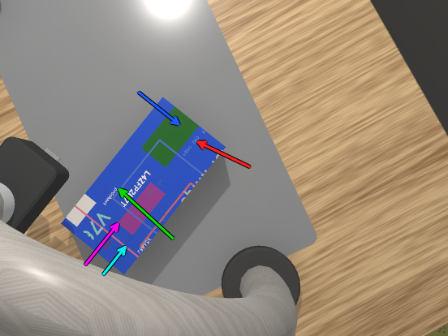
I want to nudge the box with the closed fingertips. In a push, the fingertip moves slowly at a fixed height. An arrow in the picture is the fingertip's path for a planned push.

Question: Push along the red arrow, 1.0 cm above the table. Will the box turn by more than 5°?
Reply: Yes.
